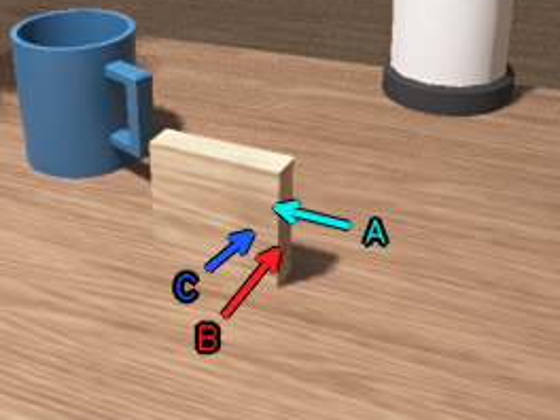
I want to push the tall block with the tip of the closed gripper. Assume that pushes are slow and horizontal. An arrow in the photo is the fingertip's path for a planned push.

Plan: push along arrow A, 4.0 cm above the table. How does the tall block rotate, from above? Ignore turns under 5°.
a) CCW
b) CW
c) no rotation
c
